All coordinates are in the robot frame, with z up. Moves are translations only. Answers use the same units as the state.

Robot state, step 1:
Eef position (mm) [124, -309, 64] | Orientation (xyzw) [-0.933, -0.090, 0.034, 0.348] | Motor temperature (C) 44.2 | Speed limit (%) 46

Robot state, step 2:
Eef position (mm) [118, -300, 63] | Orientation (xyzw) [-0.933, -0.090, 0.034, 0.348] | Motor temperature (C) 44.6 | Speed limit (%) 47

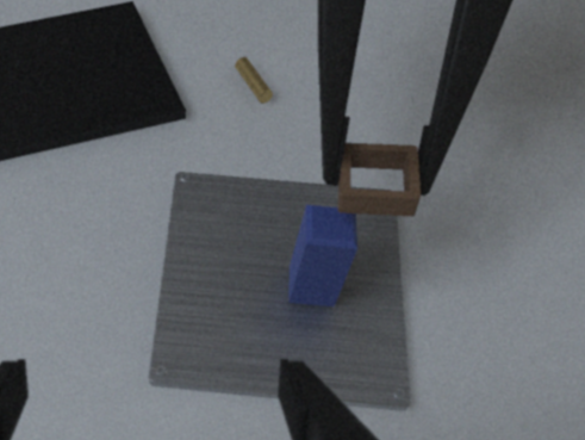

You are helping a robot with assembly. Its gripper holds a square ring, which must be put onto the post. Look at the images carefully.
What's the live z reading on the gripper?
63 mm
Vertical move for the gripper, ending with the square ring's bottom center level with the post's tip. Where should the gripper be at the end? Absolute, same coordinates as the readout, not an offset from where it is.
[118, -300, 53]
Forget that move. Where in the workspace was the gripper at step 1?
[124, -309, 64]
